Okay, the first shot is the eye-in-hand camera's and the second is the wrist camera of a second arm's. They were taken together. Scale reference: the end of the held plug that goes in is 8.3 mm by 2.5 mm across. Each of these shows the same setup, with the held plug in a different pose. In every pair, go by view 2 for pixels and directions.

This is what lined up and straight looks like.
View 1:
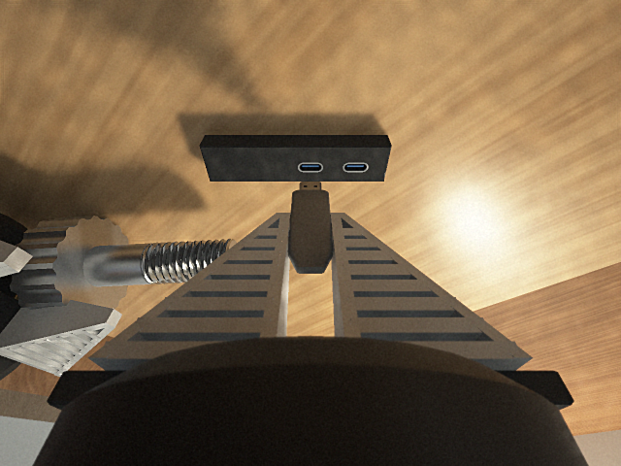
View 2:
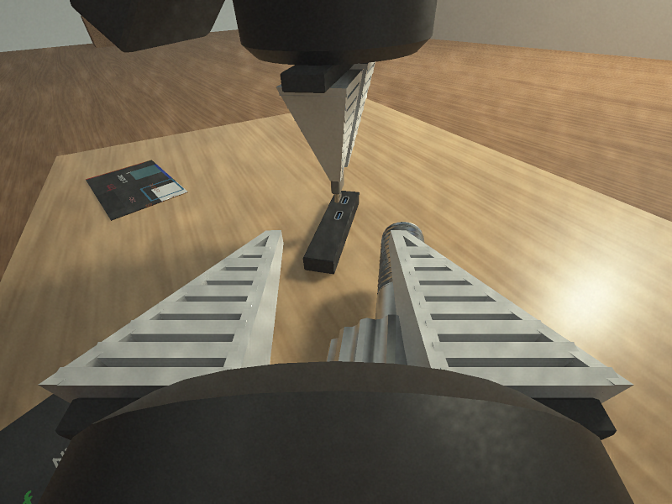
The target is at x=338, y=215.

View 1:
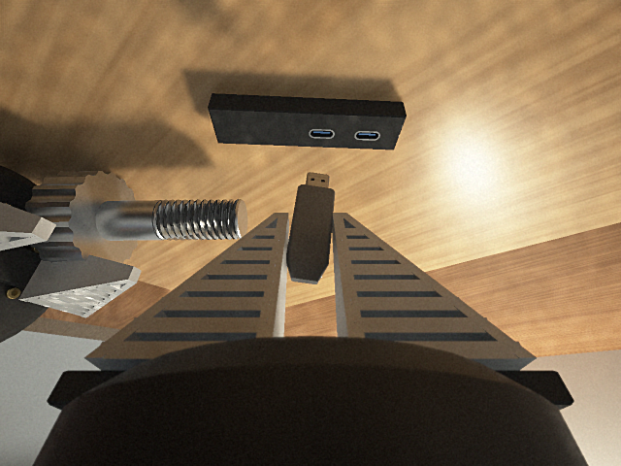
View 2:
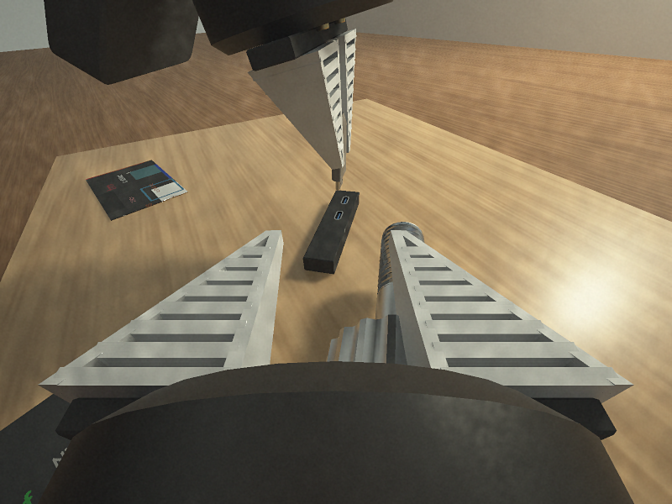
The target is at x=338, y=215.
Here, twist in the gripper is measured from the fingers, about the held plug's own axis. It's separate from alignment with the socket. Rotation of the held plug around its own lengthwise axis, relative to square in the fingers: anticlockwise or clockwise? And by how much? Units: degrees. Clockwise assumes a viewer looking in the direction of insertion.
5° clockwise
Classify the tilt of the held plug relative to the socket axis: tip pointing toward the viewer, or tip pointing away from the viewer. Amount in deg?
6° away
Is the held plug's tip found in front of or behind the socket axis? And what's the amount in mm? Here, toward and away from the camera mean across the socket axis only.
1.6 mm in front

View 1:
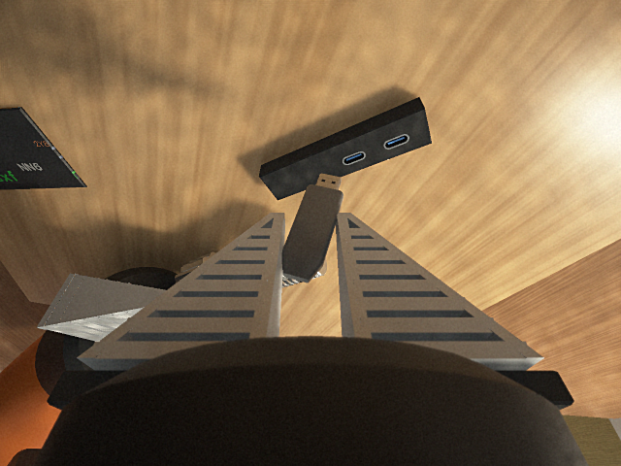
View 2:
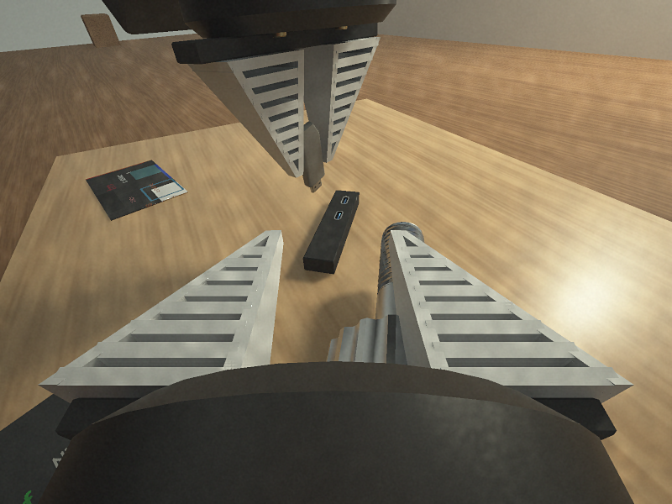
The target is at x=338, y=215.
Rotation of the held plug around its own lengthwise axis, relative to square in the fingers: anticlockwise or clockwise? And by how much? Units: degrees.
2° anticlockwise
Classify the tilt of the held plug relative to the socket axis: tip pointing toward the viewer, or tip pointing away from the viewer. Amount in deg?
19° away
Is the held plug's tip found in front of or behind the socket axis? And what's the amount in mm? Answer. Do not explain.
3.4 mm in front

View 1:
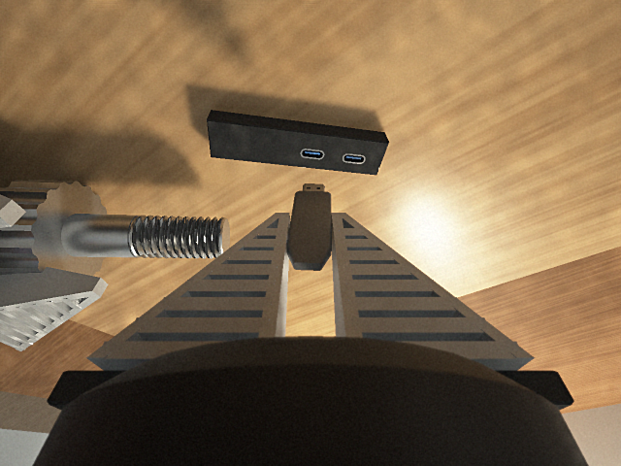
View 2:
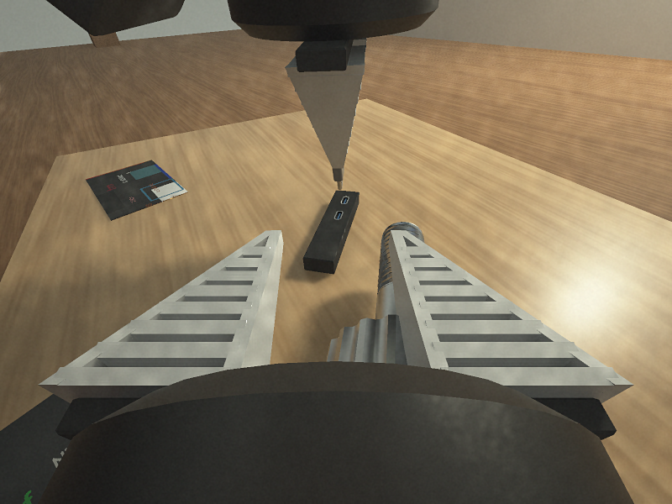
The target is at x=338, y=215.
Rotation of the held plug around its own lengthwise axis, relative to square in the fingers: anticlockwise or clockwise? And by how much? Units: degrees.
0°
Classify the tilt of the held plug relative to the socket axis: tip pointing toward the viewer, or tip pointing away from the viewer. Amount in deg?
5° away
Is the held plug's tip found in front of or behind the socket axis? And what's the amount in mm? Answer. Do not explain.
0.6 mm in front

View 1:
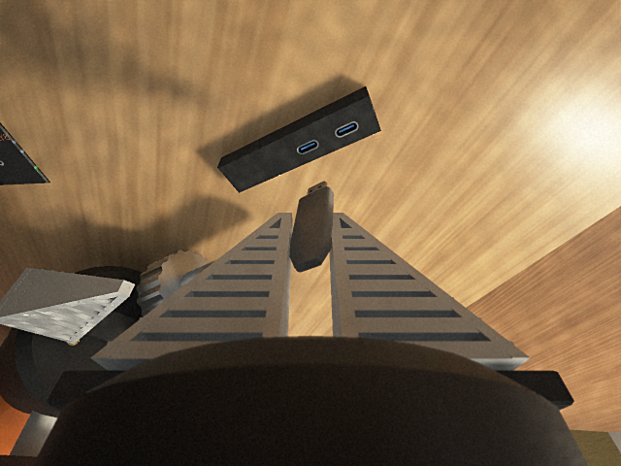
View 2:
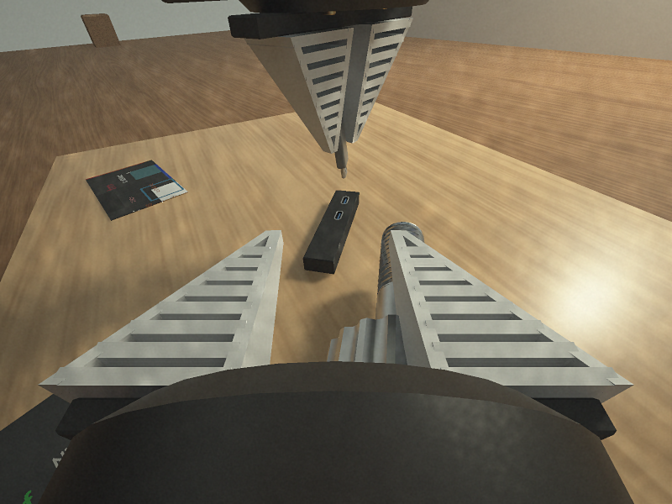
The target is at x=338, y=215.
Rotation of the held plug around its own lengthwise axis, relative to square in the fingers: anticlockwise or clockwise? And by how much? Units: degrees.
31° anticlockwise
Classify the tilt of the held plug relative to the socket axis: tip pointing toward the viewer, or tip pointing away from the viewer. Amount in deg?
1° away
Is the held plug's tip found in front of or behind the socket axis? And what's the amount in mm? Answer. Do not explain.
1.6 mm behind
